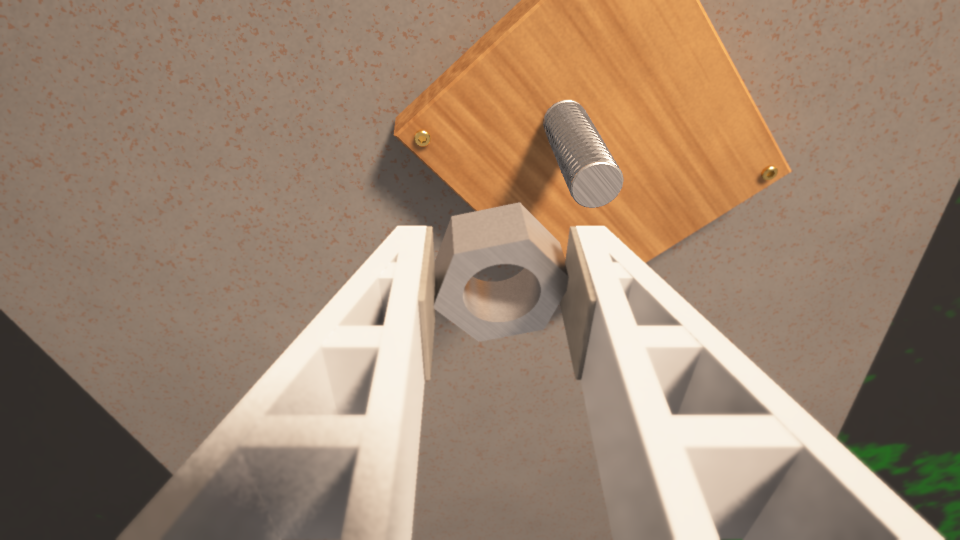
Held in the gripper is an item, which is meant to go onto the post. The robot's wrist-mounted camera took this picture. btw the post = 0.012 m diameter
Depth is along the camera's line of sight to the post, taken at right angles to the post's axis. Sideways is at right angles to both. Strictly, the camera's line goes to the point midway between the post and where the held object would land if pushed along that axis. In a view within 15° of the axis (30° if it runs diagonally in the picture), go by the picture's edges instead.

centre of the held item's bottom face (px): (495, 254)
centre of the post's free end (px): (597, 186)
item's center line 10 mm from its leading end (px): (501, 293)
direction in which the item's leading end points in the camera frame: [-0.07, -0.63, 0.78]
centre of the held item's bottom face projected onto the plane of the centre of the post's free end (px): (482, 175)
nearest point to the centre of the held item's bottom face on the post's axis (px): (636, 264)
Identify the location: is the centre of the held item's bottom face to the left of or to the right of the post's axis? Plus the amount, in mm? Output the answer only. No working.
left, 22.4 mm
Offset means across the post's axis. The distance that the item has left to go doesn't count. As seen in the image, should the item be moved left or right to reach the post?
Right
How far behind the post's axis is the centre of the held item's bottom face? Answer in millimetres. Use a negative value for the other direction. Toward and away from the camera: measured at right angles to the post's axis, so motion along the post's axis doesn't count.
-12.4
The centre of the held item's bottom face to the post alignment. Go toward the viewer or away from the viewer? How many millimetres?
away, 12.4 mm
